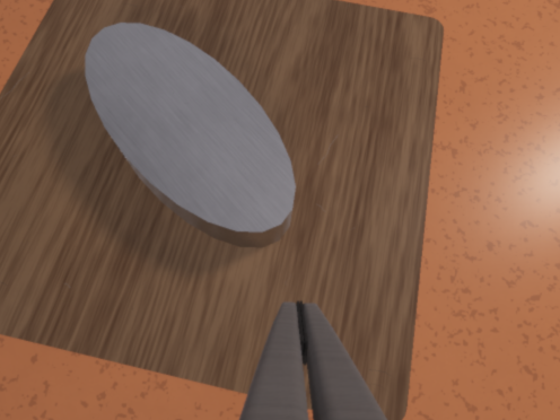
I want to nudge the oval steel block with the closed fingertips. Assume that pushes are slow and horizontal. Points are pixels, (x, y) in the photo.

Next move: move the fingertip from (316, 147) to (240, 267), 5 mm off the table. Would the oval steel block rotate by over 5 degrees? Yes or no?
Yes
